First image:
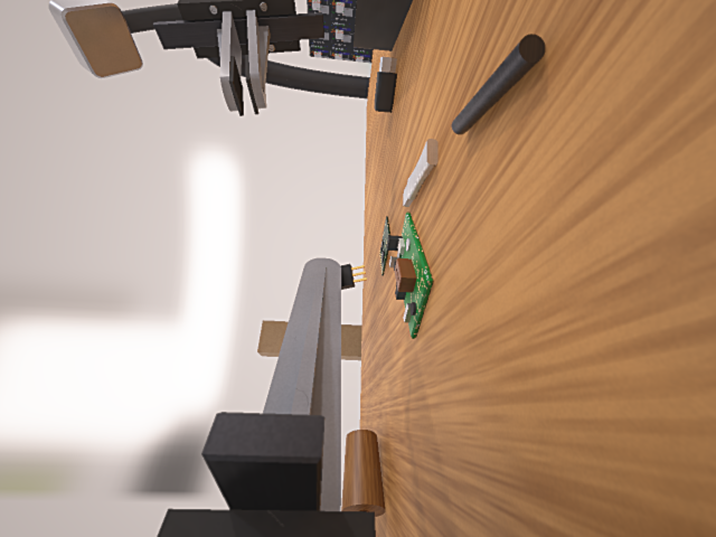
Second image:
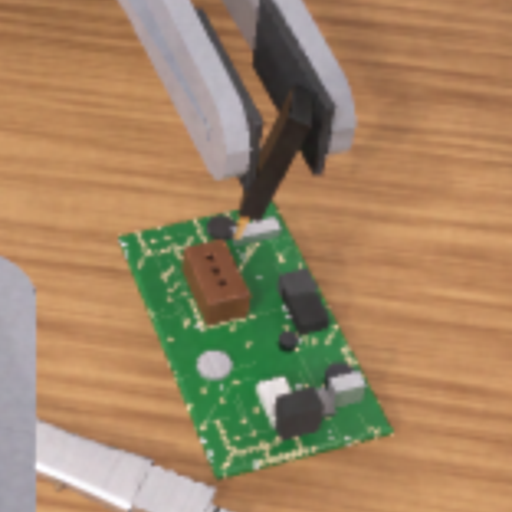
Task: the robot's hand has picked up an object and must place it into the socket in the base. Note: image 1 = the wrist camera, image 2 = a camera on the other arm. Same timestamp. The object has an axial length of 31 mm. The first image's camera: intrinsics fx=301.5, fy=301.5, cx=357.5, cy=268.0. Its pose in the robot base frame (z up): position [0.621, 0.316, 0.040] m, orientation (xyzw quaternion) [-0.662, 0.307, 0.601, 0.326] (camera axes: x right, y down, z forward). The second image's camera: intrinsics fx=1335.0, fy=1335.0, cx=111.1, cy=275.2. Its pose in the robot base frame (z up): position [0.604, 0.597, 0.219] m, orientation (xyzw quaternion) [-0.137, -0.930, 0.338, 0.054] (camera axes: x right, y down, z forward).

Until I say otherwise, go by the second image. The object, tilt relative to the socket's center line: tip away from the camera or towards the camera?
towards

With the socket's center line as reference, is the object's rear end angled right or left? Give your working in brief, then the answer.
Tip at [239, 226]
30 mm back along its center line: [301, 107]
If it were straight, that would be at [252, 113]
The difference has a component of 48.3 px right
At about 5.61 px/mm, that's 48.3 / 5.61 = 8.6 mm
Its rear end leans asin(8.6 / 30) = 17° that way, so its tip points left
=> right

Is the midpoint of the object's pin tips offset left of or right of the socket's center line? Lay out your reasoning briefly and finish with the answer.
Tip at [239, 226], socket at [216, 269]
Gap along the axis ≈ 15.7 mm
Pushed straight in, it lands at [232, 278]
Its miss has a component of 17.0 px right
Scale that way ≈ 4.91 px/mm
Offset = 17.0 / 4.91 = 3.5 mm
=> right

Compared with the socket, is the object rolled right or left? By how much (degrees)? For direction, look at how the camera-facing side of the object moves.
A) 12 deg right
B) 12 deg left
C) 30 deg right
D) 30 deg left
D

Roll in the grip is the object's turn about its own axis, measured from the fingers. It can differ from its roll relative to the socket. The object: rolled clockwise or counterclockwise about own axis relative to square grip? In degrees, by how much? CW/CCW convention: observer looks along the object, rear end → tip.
clockwise, 30 deg

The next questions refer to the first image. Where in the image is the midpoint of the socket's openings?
[397, 274]

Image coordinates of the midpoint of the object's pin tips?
[365, 272]

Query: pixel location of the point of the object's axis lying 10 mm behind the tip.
[346, 276]

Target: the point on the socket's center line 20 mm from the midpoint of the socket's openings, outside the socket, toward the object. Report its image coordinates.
[357, 271]

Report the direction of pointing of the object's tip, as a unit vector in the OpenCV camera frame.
[0.97, -0.21, -0.12]

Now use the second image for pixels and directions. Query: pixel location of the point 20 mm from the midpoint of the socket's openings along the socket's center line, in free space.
[223, 202]

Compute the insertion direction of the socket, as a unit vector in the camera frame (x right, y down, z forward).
[-0.01, 0.64, 0.77]

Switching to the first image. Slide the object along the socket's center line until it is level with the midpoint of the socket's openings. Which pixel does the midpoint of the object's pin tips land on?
[395, 274]
